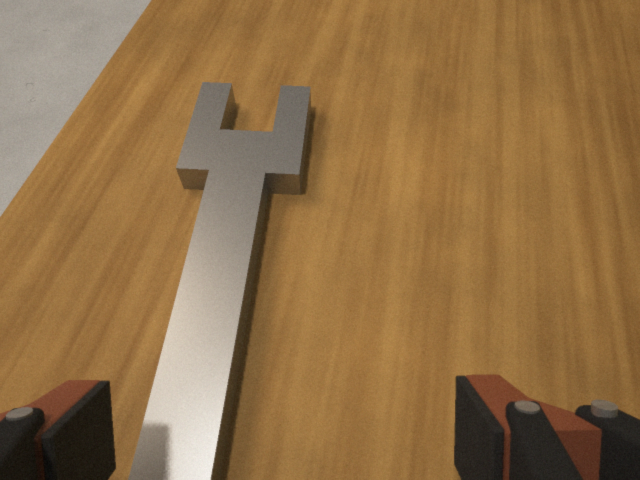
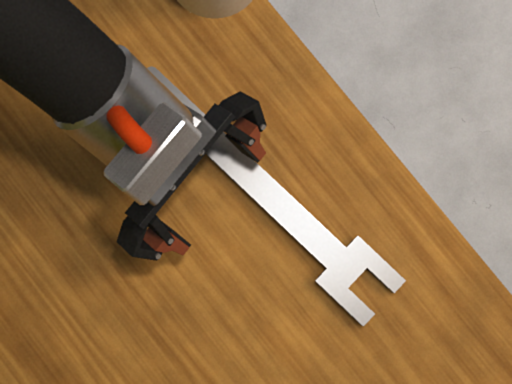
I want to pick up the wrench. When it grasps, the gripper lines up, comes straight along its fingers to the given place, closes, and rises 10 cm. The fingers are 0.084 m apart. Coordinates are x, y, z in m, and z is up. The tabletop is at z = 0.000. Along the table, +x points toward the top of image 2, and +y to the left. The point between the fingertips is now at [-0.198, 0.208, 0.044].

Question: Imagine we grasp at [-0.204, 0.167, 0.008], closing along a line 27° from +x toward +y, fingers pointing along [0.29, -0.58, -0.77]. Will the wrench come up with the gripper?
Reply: No.
